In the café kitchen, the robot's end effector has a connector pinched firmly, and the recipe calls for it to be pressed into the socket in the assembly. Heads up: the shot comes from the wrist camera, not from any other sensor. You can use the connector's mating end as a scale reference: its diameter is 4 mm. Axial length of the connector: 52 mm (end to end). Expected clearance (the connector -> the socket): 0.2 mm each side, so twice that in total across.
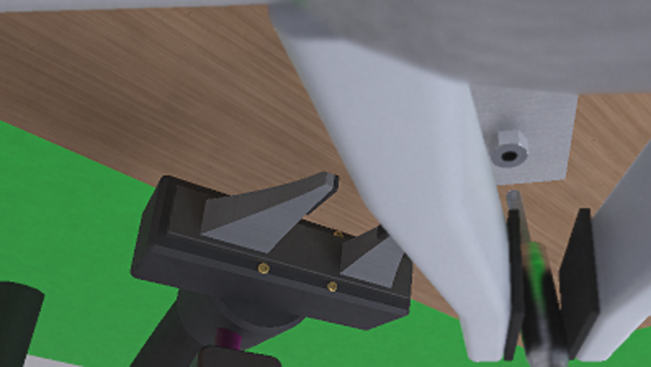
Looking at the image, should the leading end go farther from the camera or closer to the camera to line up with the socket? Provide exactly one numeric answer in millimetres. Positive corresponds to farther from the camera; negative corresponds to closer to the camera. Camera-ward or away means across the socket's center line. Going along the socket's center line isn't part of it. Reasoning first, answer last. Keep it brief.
Leading end at (512, 192), socket at (509, 156)
Gap along the axis ≈ 11.7 mm
Pushed straight in, it lands at (509, 156)
Its miss has a component of 0.2 px closer to the camera
Scale that way ≈ 2.36 px/mm
Offset = 0.2 / 2.36 = 0.1 mm
=> 0.1
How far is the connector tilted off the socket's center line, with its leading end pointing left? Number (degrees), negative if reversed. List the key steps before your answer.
Leading end at (512, 192)
30 mm back along its center line: (535, 296)
If it were straight, that would be at (522, 297)
The difference has a component of 12.6 px right
At about 4.18 px/mm, that's 12.6 / 4.18 = 3.0 mm
Its tail end leans asin(3.0 / 30) = 6° that way, so its leading end points left
=> 6
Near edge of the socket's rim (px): (508, 151)
